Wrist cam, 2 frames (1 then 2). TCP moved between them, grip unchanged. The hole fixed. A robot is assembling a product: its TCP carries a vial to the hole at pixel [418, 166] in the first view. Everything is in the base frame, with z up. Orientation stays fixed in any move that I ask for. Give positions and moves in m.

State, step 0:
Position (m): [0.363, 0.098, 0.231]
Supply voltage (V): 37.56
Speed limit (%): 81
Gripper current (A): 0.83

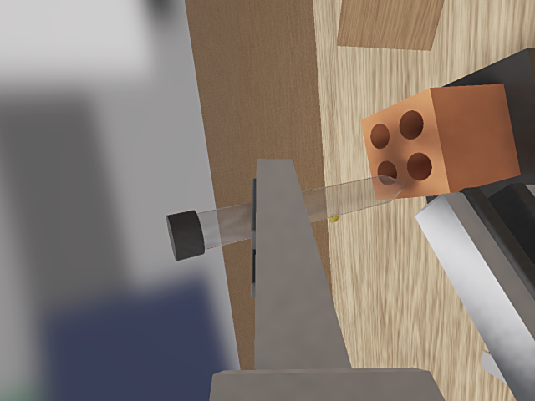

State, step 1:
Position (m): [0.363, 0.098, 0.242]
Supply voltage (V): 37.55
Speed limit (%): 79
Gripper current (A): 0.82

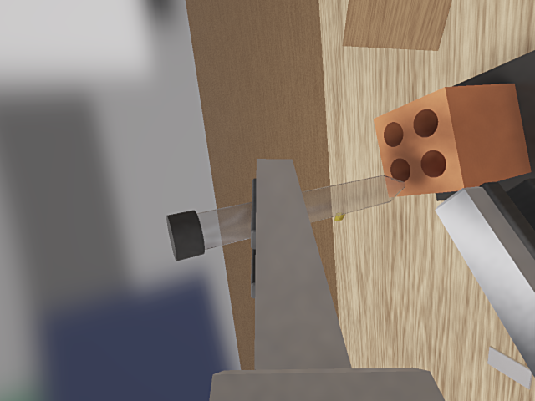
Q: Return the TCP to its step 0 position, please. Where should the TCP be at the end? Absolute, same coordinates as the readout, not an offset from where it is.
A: [0.363, 0.098, 0.231]
